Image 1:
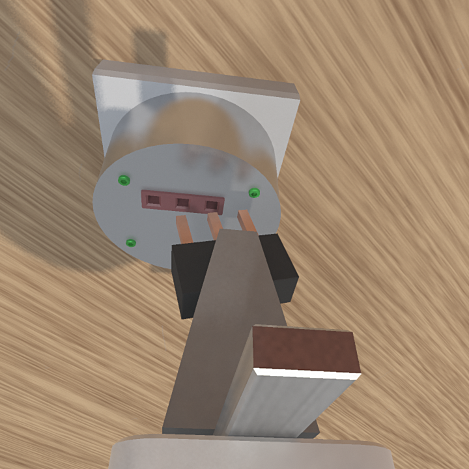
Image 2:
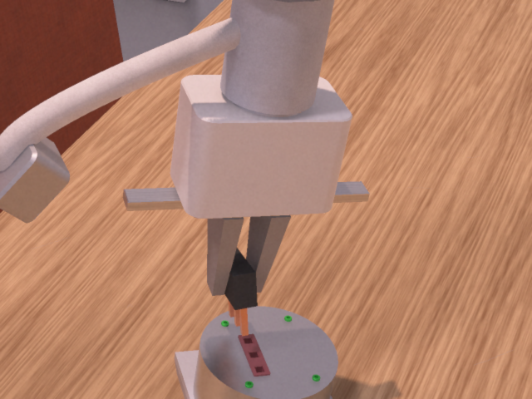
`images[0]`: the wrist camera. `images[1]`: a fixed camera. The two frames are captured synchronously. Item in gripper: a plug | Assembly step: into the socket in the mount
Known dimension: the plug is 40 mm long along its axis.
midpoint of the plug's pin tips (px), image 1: x=212, y=216
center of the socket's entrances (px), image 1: x=182, y=203
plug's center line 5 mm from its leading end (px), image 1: x=215, y=224
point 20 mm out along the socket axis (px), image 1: x=178, y=241
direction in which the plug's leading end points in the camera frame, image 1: [-0.27, -0.68, 0.68]
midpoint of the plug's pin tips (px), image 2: x=238, y=324
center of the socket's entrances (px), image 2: x=254, y=354
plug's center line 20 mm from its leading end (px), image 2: x=236, y=292
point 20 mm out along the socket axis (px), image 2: x=259, y=327
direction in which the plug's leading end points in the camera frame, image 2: [0.04, 0.93, 0.35]
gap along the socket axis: 12 mm
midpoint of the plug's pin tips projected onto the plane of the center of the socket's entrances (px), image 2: x=235, y=341
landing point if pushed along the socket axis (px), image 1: x=213, y=193
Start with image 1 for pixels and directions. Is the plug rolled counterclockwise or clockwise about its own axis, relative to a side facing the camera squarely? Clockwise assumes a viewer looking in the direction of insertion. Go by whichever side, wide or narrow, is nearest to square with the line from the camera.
clockwise
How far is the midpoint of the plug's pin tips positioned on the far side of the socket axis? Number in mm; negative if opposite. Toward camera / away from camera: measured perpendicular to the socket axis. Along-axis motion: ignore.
-8
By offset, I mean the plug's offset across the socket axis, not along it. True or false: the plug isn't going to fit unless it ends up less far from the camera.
False
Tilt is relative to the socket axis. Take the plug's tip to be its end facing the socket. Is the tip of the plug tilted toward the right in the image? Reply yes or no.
no
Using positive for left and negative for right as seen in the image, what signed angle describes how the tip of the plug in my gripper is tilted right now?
15°
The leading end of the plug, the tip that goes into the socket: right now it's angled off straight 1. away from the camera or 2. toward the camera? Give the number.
1
